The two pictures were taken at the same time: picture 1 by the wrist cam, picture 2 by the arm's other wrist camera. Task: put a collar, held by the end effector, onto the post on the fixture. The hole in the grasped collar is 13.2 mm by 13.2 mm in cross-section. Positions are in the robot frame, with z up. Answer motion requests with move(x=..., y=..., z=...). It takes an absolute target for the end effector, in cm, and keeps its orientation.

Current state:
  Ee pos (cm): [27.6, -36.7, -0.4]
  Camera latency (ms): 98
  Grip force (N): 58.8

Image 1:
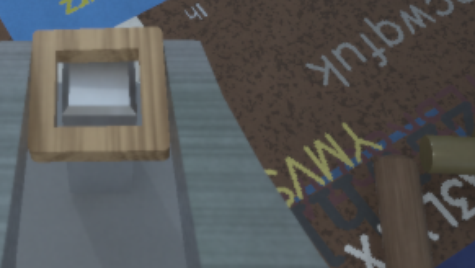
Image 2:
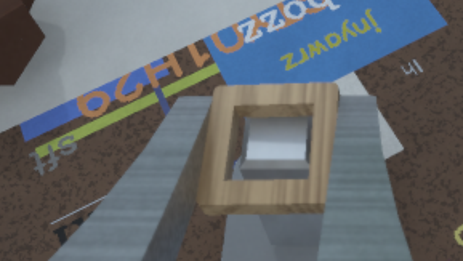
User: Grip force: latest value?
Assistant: 58.8 N
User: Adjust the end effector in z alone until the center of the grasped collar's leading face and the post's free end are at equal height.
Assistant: move(x=27.6, y=-36.7, z=-0.5)
